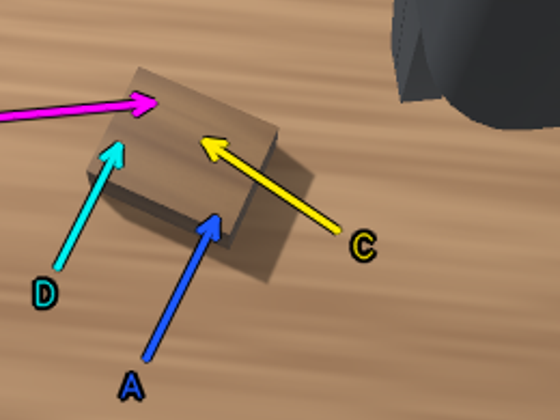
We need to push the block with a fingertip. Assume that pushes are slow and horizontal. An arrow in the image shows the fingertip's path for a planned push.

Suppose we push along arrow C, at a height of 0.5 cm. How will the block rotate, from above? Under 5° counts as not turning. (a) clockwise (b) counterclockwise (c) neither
b
